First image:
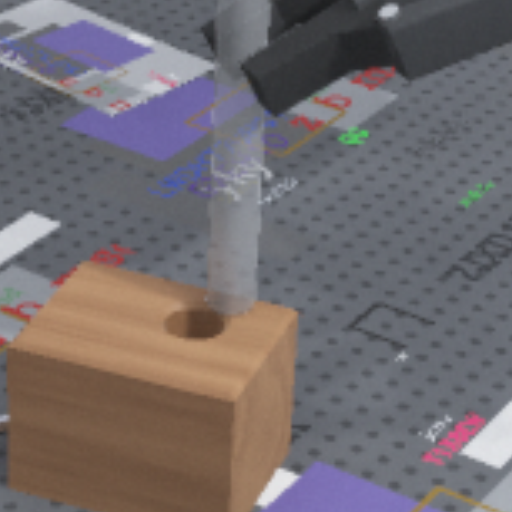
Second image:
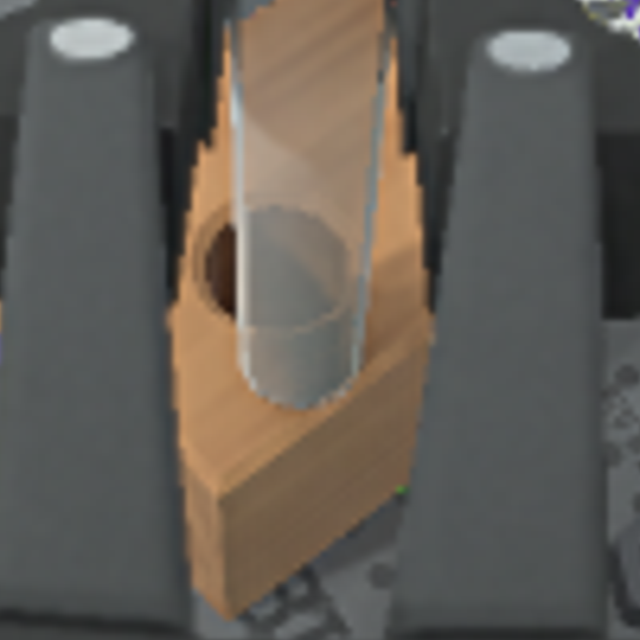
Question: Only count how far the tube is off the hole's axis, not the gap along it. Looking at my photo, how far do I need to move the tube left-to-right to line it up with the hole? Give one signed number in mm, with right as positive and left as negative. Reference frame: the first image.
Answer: -9 mm
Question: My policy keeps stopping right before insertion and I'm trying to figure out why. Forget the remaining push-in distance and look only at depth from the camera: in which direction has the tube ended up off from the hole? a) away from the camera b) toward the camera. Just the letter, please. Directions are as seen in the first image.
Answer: a
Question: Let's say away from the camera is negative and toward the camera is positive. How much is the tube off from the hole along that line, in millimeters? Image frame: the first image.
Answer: -8 mm
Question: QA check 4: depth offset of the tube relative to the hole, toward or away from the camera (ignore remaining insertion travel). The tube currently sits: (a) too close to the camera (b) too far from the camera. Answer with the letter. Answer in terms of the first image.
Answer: b
